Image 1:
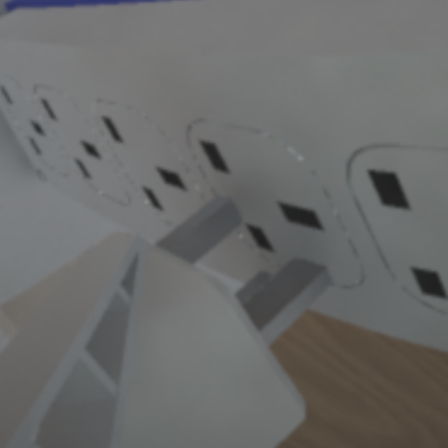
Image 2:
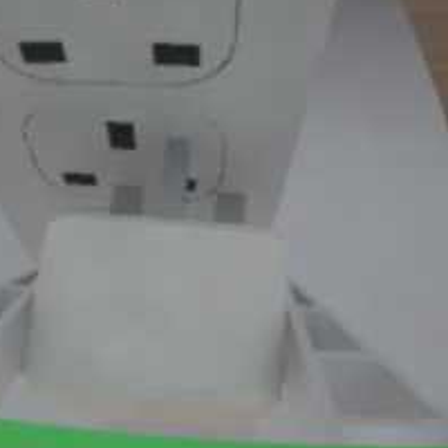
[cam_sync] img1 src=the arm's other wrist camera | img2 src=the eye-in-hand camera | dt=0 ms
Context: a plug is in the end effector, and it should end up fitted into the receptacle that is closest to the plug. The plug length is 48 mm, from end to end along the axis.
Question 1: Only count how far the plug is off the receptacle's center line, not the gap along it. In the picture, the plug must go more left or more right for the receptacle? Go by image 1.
More left
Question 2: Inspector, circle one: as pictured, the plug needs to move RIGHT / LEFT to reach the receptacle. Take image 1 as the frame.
Left
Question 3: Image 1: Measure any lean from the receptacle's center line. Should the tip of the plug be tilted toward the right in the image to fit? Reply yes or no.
no
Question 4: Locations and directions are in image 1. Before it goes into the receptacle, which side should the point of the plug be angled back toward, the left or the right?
It should be angled back toward the left.
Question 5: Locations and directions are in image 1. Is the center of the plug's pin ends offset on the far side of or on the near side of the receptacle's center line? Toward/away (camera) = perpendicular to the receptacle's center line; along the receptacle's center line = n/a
Far side
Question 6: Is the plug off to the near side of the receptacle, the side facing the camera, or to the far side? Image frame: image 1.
far
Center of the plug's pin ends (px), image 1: (286, 257)
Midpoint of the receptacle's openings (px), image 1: (271, 208)
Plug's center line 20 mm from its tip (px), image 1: (209, 326)
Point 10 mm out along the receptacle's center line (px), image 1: (233, 243)
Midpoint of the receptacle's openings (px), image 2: (125, 157)
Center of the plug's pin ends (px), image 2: (179, 169)
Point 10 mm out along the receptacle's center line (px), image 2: (118, 199)
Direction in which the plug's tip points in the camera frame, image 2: [0.10, -0.94, 0.33]
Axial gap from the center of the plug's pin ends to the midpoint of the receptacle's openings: 0.0024 m
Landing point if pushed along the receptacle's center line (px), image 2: (180, 159)
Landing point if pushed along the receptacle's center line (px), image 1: (294, 249)
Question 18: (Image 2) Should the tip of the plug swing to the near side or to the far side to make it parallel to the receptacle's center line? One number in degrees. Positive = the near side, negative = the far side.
-1
